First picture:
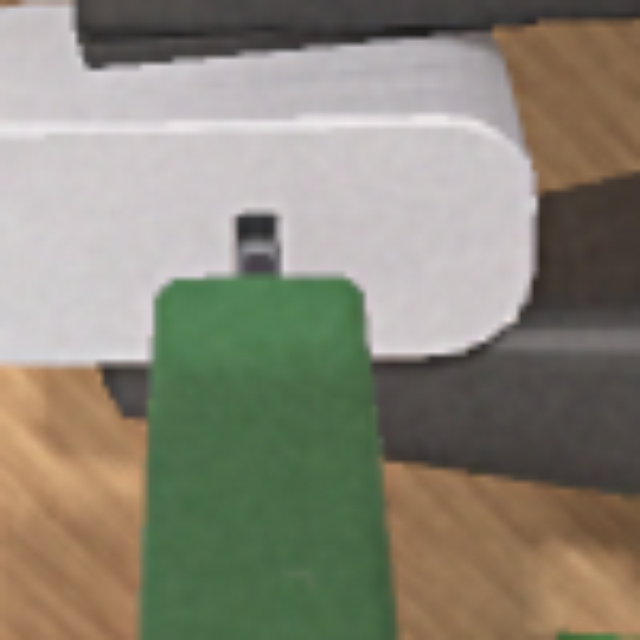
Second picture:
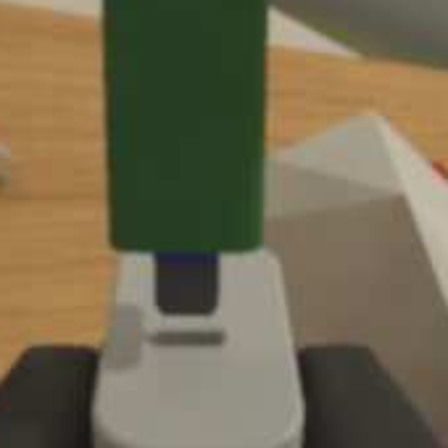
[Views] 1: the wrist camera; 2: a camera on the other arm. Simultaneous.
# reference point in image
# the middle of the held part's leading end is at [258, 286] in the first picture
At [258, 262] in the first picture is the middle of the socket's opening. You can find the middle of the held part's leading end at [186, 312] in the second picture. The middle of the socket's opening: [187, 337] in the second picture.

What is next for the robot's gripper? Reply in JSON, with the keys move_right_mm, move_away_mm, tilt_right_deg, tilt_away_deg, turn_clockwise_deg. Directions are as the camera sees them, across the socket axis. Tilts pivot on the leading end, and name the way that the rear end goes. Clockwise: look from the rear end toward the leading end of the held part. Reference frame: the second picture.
{"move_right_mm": 0.0, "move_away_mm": 0.0, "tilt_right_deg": 0, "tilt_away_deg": 0, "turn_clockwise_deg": 0}
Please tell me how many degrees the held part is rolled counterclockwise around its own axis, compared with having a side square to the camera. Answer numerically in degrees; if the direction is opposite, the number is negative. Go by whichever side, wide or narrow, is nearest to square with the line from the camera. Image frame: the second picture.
-1
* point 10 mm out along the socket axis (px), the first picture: [260, 362]
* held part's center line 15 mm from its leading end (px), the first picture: [263, 448]
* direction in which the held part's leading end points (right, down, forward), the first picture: [-0.02, -0.36, 0.93]
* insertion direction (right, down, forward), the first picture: [-0.02, -0.36, 0.93]
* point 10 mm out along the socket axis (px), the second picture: [186, 232]
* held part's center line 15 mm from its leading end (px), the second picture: [186, 144]
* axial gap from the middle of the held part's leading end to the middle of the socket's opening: 2.5 mm
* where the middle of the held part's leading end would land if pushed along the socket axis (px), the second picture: [187, 337]
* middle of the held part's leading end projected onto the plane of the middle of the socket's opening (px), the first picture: [258, 262]
